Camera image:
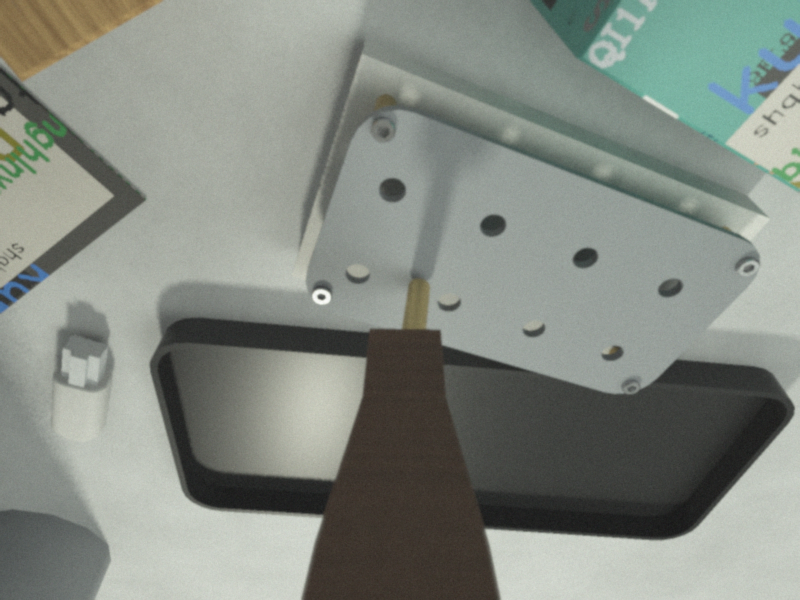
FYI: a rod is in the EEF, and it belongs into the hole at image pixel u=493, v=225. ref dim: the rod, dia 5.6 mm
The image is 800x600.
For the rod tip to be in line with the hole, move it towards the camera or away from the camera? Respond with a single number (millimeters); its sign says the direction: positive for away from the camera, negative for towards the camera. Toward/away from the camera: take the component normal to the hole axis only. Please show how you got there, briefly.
Tip at [419, 285], hole at [493, 225]
Gap along the axis ≈ 1.3 mm
Pushed straight in, it lands at [419, 282]
Its miss has a component of 47.6 px away from the camera
Scale that way ≈ 3.36 px/mm
Offset = 47.6 / 3.36 = 14.2 mm
Answer: -14.2

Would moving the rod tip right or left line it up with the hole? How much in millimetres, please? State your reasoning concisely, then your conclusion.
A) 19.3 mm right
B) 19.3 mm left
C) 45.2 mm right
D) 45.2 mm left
Tip at [419, 285], hole at [493, 225]
Gap along the axis ≈ 1.3 mm
Pushed straight in, it lands at [419, 282]
Its miss has a component of 79.2 px left
Scale that way ≈ 4.1 px/mm
Offset = 79.2 / 4.1 = 19.3 mm
Answer: A

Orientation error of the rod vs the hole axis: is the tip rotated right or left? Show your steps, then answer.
Tip at [419, 285]
10 mm back along its center line: [416, 310]
If it were straight, that would be at [419, 311]
The difference has a component of 3.4 px left
At about 4.17 px/mm, that's 3.4 / 4.17 = 0.8 mm
Its rear end leans asin(0.8 / 10) = 5° that way, so its tip points right
Answer: Right

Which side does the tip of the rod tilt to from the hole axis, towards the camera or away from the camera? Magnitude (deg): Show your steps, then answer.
Tip at [419, 285]
10 mm back along its center line: [416, 310]
If it were straight, that would be at [419, 311]
The difference has a component of 1.1 px towards the camera
At about 3.21 px/mm, that's 1.1 / 3.21 = 0.3 mm
Its rear end leans asin(0.3 / 10) = 2° that way, so its tip points away from the camera
Answer: Away, 2 degrees
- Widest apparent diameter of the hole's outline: 27 px
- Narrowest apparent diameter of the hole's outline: 22 px
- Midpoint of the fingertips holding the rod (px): [404, 371]
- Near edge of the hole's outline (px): [492, 214]
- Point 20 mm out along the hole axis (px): [504, 276]
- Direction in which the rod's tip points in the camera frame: [0.10, -0.61, 0.79]
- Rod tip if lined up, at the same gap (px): [493, 228]
